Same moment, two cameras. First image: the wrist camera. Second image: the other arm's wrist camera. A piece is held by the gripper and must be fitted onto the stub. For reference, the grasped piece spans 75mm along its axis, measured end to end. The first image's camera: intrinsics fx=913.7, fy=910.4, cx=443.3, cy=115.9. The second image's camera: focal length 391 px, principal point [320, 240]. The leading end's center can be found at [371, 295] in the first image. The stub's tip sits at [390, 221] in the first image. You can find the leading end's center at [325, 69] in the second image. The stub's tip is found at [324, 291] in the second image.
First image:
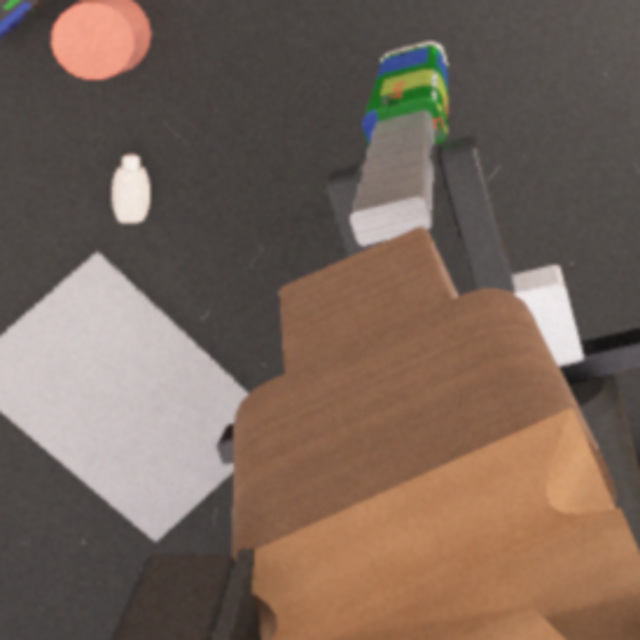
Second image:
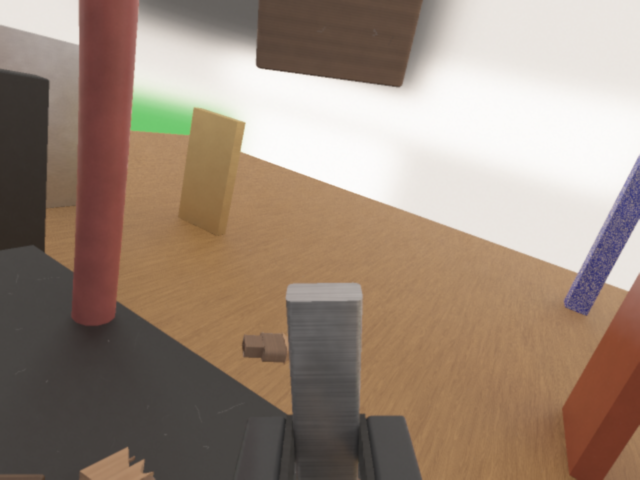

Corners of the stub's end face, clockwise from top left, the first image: [348, 213], [422, 195], [432, 228], [358, 246]
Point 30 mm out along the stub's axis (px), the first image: [379, 296]
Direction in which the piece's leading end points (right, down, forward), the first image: [-0.20, -0.39, 0.90]
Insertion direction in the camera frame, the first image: [0.00, -0.27, 0.96]
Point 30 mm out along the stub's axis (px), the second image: [321, 128]
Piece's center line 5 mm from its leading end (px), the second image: [330, 35]
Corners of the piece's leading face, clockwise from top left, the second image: [257, 53], [380, 70], [403, 88], [255, 68]
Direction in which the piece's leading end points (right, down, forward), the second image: [-0.14, 0.84, 0.53]
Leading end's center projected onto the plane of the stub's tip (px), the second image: [328, 280]
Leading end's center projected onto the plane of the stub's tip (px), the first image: [388, 197]

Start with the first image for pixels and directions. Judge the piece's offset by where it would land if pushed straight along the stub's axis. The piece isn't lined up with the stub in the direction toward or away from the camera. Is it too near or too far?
Too near

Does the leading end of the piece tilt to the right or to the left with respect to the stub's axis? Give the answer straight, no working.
Left

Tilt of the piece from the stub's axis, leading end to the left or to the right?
Left

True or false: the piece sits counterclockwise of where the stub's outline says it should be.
True.

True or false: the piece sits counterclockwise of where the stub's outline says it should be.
True.

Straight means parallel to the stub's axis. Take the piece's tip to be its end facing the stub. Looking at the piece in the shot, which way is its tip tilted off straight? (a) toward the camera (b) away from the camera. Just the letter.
a

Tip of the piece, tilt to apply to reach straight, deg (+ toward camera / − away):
-6°

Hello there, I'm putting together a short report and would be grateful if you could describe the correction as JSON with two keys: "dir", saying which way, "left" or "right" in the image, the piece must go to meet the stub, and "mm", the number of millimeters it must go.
{"dir": "right", "mm": 1.1}

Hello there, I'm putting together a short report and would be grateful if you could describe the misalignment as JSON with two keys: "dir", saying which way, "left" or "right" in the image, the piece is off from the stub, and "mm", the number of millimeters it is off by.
{"dir": "left", "mm": 1.1}

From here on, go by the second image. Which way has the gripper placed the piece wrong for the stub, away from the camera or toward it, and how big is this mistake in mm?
Away from the camera, 4.6 mm.

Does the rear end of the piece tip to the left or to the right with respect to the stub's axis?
Right

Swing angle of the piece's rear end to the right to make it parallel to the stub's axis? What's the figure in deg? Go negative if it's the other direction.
-9

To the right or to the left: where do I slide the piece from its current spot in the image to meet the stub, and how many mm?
To the left, 0.8 mm
